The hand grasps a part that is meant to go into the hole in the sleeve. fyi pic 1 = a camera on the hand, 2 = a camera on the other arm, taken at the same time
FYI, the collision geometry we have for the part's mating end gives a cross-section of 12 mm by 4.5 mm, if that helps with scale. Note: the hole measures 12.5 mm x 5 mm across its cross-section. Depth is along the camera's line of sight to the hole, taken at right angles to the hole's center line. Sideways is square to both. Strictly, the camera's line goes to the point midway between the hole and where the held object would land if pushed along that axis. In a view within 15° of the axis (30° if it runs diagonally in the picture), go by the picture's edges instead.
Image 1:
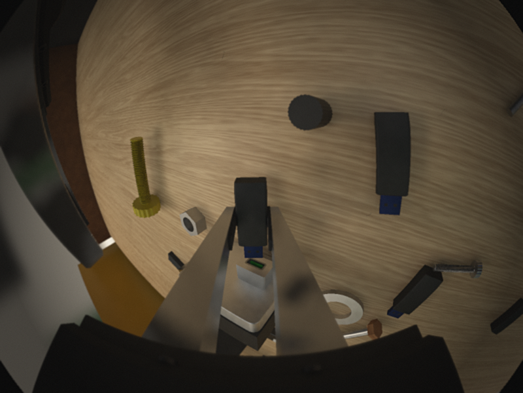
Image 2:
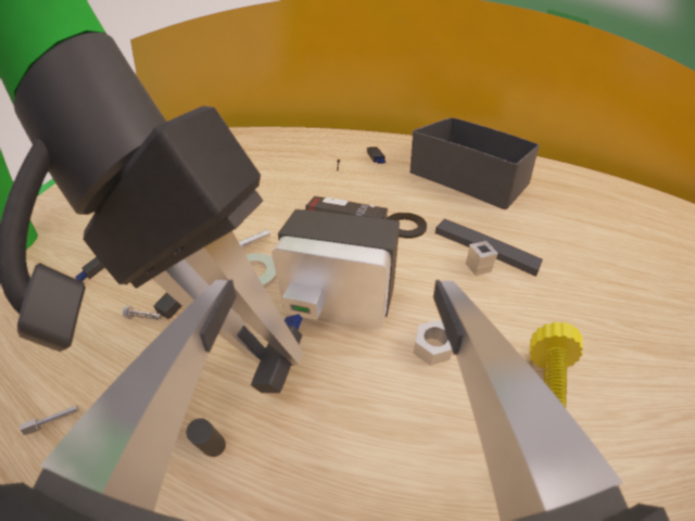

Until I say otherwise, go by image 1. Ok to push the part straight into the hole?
Not yet. Tilt the part's rear end 3.1° closer to the camera, pivoting on its leading end. Roll it 31.3° clockwise, as seen from its rear end. Move the part 1.0 mm right and 1.8 mm farther from the camera. Then push it straight in.
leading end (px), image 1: (253, 256)
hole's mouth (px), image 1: (255, 263)
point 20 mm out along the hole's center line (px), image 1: (254, 241)
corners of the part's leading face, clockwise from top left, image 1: (245, 253), (262, 253), (262, 258), (244, 258)
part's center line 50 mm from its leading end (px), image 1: (250, 183)
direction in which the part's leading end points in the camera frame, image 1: [0.01, 0.92, 0.39]
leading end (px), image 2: (294, 317)
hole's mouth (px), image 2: (300, 308)
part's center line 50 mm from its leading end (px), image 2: (266, 385)
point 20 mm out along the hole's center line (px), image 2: (288, 332)
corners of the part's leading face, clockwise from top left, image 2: (285, 316), (299, 313), (303, 317), (289, 320)
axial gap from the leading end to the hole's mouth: 9.2 mm
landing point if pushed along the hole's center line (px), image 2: (299, 306)
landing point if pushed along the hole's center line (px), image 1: (254, 265)

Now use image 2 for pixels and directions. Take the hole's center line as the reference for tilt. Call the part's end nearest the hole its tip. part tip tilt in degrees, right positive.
-2.8

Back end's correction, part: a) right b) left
b
